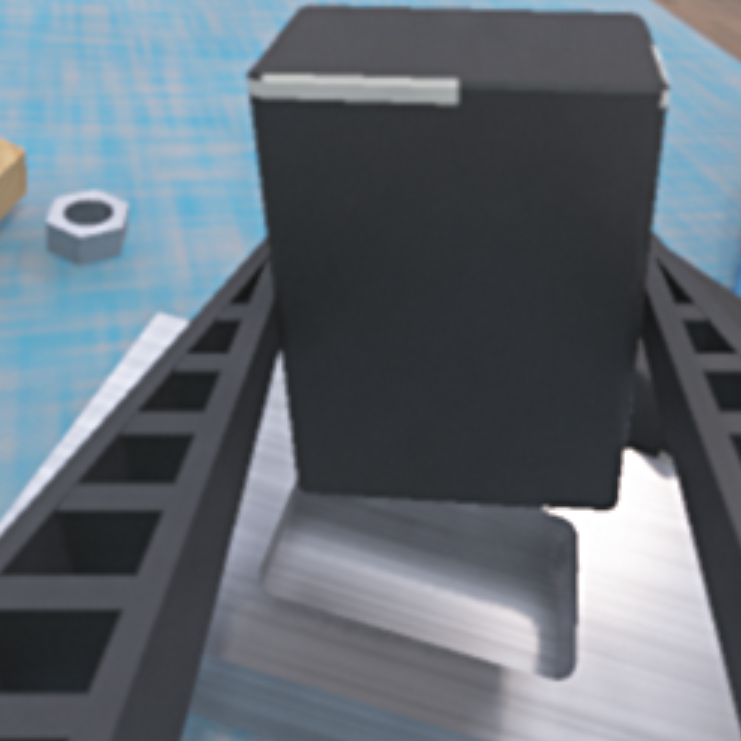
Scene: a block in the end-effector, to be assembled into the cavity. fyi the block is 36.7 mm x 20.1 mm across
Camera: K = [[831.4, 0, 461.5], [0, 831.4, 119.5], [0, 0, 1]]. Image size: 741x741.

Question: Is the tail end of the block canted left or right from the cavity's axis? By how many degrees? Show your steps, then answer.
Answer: Leading end at [462, 435]
50 mm back along its center line: [462, 53]
If it were straight, that would be at [581, 71]
The difference has a component of 118.4 px left
At about 10.48 px/mm, that's 118.4 / 10.48 = 11.3 mm
Its tail end leans asin(11.3 / 50) = 13° that way, so its leading end points right
Final answer: left, 13°

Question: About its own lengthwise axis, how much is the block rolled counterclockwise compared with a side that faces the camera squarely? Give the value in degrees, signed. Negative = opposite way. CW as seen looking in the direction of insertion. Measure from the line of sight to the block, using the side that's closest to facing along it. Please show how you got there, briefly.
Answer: Across its leading end, its midline runs from [318, 427] to [609, 444]
Square to the camera, that would run from [315, 435] to [608, 435]
So it's rolled about 4° clockwise
Final answer: -4

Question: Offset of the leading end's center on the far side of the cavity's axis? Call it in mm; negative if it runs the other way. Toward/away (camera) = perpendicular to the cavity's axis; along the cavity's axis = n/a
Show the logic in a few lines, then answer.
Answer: Leading end at [462, 435], cavity at [430, 551]
Gap along the axis ≈ 16.0 mm
Pushed straight in, it lands at [434, 520]
Its miss has a component of 29.7 px farther from the camera
Scale that way ≈ 6.89 px/mm
Offset = 29.7 / 6.89 = 4.3 mm
Final answer: 4.3

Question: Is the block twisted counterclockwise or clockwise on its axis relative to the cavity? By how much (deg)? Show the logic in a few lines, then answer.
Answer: Across its leading end, its midline runs from [318, 427] to [609, 444]
Matched to the cavity, that would run from [320, 418] to [610, 453]
So it's rolled about 4° counterclockwise
Final answer: counterclockwise, 4°

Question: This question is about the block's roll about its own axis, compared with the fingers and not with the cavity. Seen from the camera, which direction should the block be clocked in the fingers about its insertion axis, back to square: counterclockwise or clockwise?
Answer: counterclockwise
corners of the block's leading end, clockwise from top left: [334, 372], [603, 386], [616, 513], [298, 492]
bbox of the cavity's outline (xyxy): [251, 439, 581, 687]
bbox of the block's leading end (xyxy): [298, 372, 616, 513]
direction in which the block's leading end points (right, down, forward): [0.00, 0.90, 0.44]
